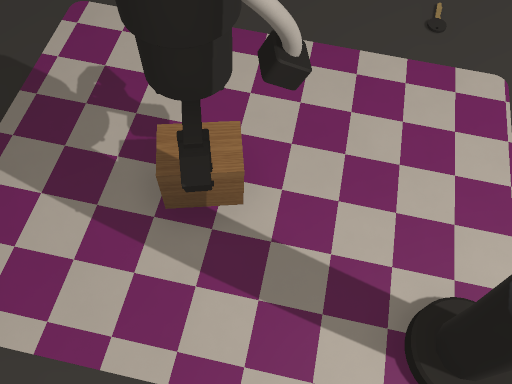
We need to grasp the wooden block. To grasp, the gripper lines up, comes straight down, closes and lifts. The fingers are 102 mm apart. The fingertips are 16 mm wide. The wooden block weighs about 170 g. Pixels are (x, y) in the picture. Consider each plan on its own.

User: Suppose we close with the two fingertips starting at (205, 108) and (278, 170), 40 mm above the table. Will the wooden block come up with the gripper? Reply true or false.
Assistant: false

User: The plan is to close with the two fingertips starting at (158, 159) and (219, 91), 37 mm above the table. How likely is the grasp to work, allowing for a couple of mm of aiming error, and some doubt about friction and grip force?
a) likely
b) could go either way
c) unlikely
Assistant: c

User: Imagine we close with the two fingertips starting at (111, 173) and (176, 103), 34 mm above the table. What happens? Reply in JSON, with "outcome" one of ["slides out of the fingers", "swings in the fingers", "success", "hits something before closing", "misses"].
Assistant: {"outcome": "misses"}

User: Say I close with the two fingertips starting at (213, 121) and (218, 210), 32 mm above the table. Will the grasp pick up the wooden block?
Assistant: Yes

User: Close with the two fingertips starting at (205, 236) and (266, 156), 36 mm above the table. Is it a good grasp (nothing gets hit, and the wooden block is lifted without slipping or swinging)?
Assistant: No

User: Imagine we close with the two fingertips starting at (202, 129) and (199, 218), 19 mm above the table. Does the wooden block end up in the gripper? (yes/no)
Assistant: yes
